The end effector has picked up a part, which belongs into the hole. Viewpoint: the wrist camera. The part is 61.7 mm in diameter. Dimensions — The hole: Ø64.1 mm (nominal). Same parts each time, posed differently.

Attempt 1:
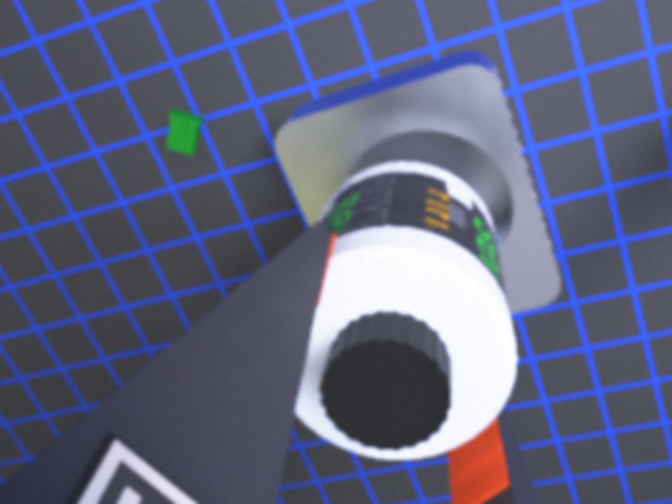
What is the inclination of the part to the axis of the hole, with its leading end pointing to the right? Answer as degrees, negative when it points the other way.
0

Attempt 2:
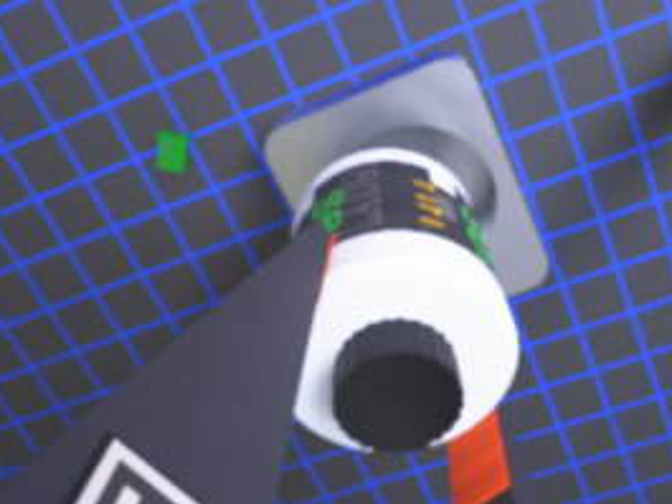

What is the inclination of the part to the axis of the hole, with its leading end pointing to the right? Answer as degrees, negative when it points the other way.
-4

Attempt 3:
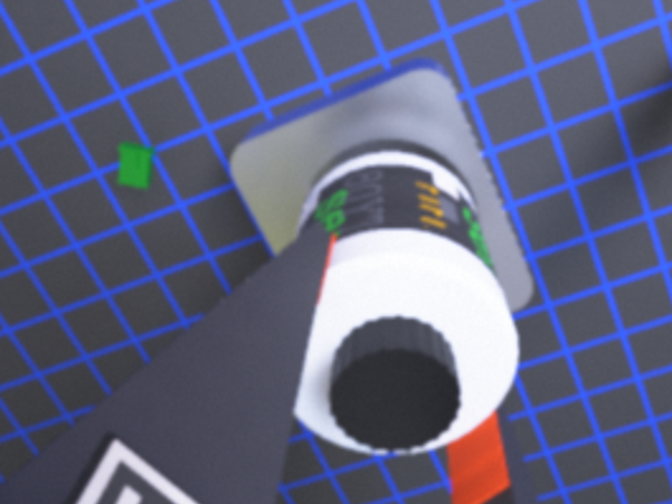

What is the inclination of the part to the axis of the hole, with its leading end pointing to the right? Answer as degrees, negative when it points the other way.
-3

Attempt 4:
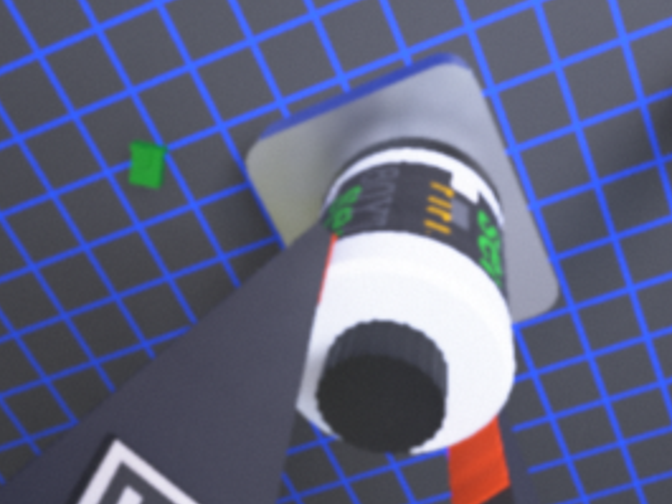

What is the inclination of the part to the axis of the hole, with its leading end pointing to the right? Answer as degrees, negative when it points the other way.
6

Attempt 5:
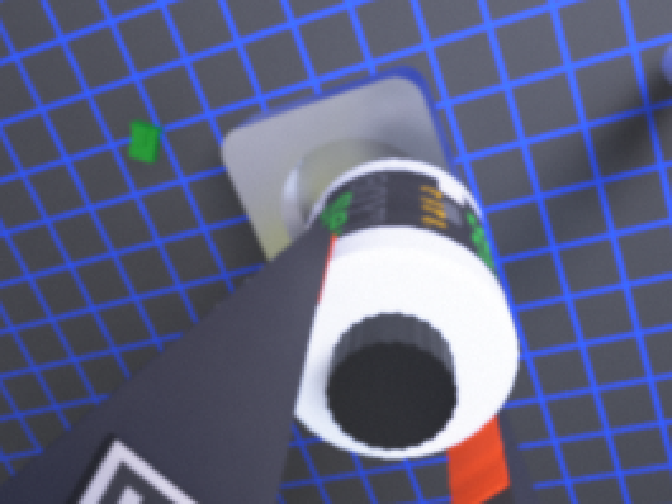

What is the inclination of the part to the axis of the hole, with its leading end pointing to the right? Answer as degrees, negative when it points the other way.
-6

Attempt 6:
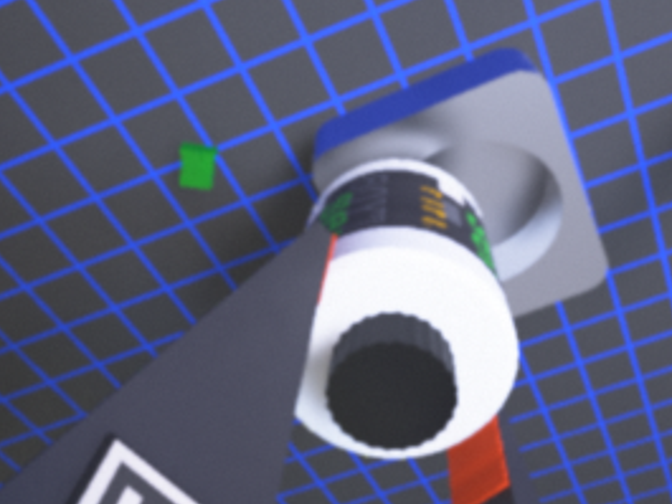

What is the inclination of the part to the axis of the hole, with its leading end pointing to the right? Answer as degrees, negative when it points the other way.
3

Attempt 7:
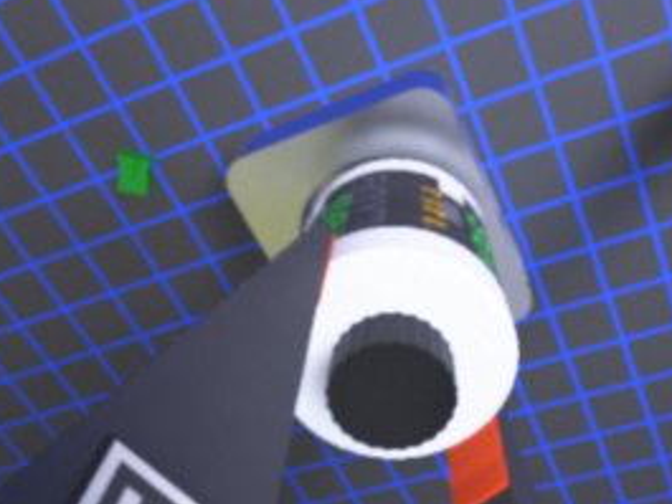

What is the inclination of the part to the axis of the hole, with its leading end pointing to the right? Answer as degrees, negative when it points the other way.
-1

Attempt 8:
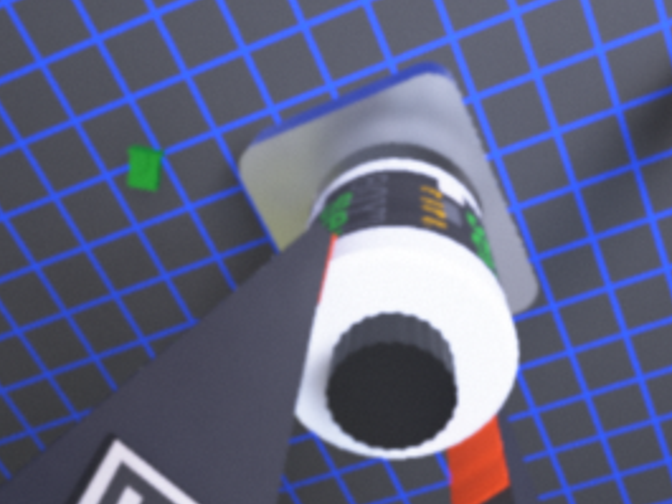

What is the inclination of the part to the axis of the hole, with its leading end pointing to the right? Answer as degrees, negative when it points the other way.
0
